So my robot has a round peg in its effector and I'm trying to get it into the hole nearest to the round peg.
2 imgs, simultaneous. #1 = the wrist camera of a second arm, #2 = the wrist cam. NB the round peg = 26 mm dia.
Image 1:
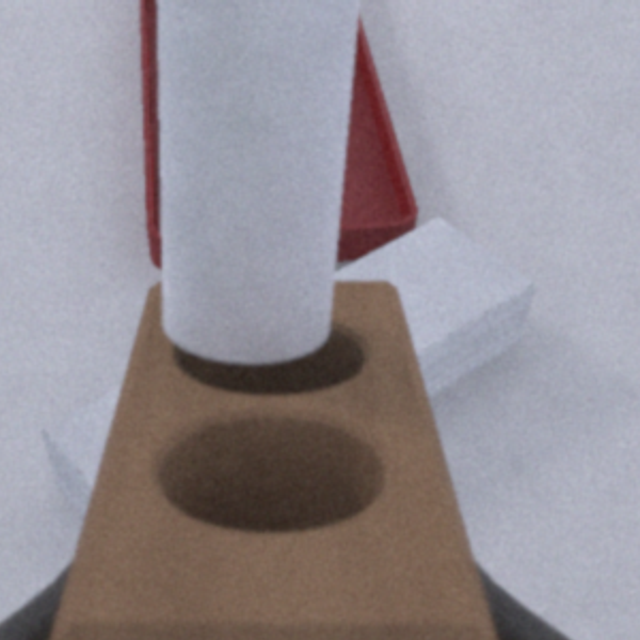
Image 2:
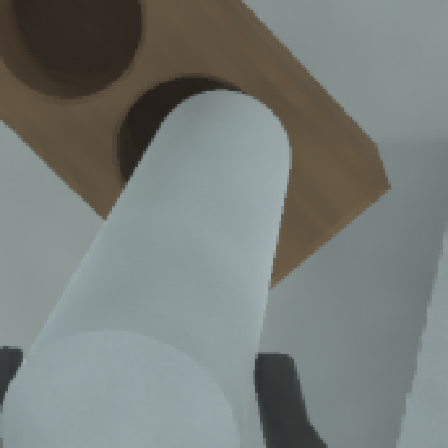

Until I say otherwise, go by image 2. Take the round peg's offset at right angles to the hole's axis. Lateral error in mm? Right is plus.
5.9 mm
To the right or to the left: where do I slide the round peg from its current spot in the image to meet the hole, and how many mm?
To the left, 5.9 mm
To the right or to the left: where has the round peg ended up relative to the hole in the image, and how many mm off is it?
To the right, 5.9 mm
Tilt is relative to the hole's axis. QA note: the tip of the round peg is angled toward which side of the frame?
Right
